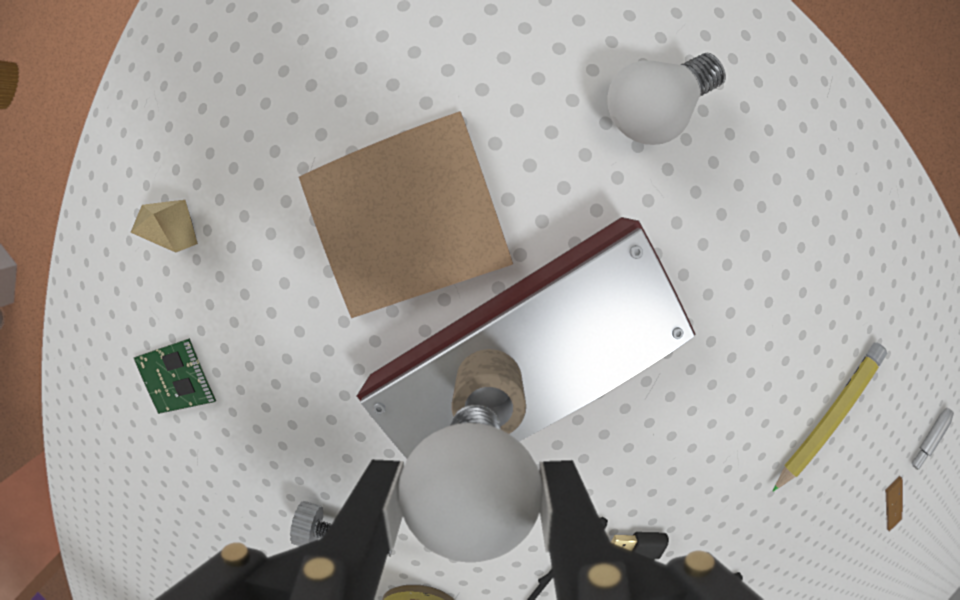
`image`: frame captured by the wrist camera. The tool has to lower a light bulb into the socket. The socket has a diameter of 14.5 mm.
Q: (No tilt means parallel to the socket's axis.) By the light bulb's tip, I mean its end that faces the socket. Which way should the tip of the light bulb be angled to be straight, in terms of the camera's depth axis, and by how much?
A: Toward the camera, 3°

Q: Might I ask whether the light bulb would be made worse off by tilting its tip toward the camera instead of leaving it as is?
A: No

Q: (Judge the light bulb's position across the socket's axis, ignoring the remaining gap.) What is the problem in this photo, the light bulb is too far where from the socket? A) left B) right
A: A

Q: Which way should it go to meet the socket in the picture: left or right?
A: Right
